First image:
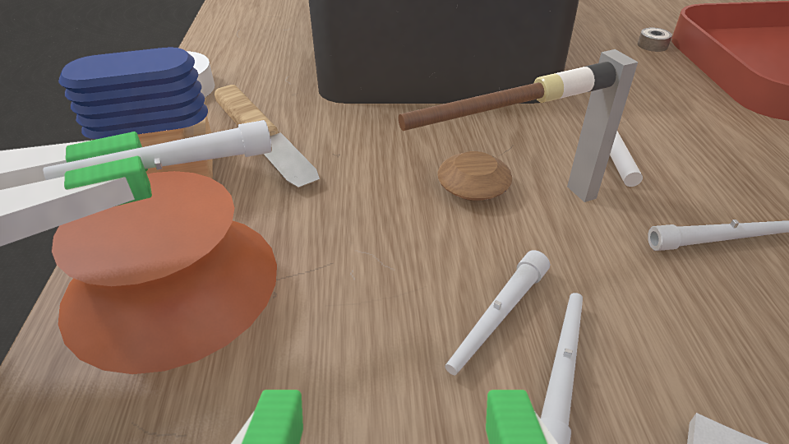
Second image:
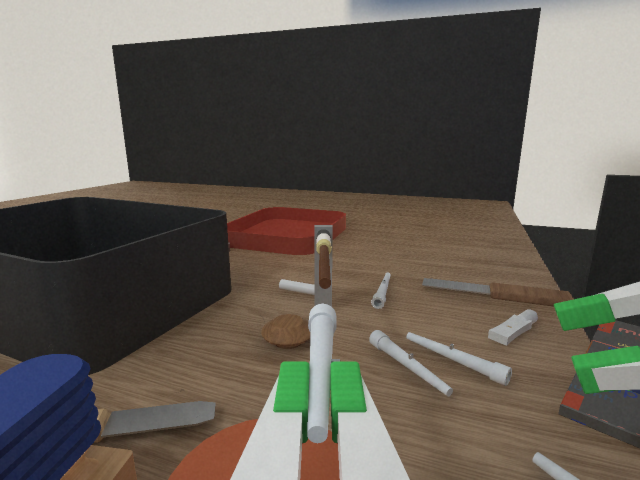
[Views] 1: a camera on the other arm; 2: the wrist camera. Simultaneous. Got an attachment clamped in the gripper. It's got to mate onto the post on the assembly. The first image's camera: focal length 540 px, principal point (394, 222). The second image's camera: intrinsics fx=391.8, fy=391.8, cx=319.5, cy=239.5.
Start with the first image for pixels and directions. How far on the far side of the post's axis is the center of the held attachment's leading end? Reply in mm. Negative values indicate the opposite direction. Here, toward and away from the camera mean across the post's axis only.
-1.8

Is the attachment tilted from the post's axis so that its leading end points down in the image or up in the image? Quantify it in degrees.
3 degrees down

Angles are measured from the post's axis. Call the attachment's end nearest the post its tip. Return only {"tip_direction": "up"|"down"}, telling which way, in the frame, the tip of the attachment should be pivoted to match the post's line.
{"tip_direction": "up"}

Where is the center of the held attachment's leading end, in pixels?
(268, 136)

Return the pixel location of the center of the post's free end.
(401, 122)

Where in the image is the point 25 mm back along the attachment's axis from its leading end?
(191, 149)

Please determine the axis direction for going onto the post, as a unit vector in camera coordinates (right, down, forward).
[0.92, -0.27, 0.29]

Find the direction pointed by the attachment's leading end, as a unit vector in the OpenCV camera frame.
[0.93, -0.22, 0.30]

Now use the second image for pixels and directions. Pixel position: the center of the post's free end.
(325, 283)

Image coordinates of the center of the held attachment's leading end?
(322, 315)

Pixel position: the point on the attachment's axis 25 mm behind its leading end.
(321, 347)

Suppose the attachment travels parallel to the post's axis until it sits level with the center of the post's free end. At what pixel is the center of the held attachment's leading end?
(322, 273)

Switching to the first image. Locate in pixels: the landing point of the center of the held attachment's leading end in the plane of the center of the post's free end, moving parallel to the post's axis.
(399, 106)
